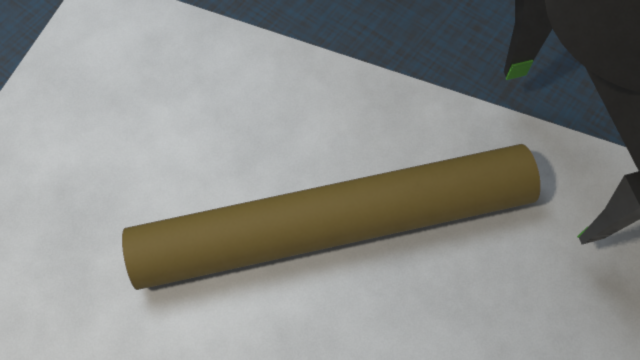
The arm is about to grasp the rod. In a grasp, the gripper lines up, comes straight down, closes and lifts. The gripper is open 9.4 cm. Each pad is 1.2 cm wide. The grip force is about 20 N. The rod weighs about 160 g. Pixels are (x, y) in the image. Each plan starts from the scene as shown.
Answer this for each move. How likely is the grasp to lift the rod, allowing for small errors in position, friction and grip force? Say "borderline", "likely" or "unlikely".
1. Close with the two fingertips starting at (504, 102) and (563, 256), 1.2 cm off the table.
borderline
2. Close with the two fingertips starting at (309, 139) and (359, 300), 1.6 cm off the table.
likely
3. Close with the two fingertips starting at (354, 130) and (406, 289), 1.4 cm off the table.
likely
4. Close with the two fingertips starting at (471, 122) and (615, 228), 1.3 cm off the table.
unlikely
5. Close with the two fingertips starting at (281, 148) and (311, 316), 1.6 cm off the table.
likely
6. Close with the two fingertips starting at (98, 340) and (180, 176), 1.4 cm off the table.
unlikely
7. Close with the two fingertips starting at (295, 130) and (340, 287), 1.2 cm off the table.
likely
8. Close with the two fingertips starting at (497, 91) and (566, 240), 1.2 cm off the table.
unlikely
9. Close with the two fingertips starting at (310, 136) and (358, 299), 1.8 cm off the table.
likely
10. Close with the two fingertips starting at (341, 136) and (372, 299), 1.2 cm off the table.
likely
